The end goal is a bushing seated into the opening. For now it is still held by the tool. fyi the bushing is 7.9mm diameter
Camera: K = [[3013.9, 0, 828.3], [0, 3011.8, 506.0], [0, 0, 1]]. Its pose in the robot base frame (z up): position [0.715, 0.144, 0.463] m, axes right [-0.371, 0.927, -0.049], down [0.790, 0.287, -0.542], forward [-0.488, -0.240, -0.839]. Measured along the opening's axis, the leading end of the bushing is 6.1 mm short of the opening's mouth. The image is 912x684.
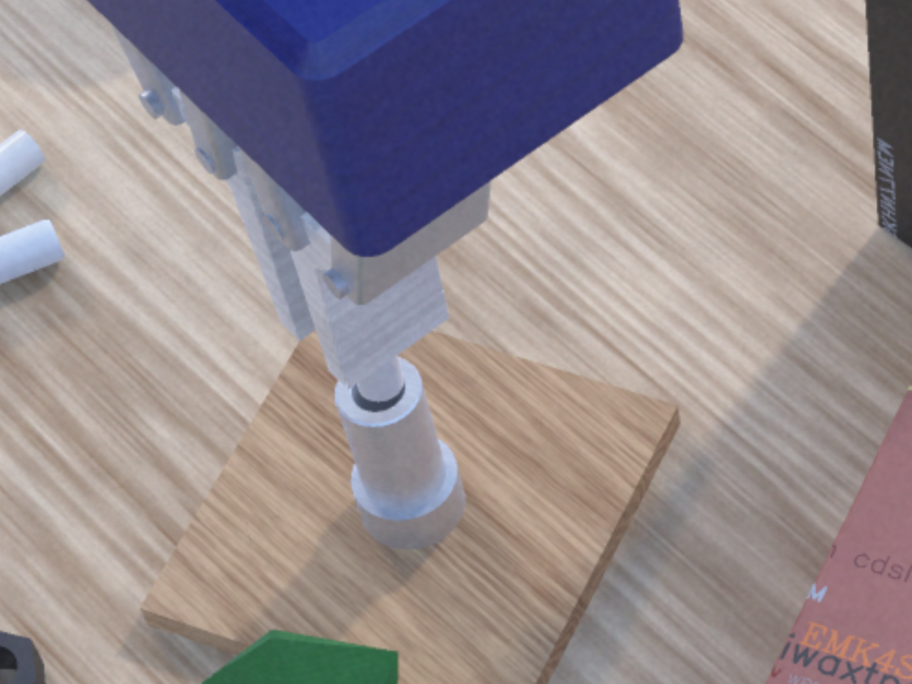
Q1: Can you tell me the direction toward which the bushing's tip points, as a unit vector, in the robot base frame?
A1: [-0.01, -0.03, -1.00]
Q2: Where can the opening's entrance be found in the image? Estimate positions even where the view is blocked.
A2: (377, 388)
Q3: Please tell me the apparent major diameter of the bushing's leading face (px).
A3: 47 px
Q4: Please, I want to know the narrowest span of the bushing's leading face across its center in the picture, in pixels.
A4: 38 px
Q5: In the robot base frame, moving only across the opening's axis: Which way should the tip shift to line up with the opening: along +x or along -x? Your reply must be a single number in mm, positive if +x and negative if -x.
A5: -2.1
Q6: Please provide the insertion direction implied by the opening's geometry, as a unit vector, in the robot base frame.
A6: [0.00, 0.00, -1.00]
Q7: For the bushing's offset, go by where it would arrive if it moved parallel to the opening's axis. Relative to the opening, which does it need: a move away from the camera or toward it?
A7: away
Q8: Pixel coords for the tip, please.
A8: (380, 382)
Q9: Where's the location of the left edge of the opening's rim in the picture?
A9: (351, 396)
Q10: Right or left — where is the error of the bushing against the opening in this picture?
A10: Right
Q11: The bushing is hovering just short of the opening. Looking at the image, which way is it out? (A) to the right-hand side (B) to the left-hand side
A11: A
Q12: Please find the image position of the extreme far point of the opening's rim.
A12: (371, 368)
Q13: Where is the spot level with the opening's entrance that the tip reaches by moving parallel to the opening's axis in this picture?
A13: (386, 402)
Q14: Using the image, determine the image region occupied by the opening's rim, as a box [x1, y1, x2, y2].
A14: [351, 367, 404, 411]
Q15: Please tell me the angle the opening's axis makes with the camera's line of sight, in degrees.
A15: 37 degrees
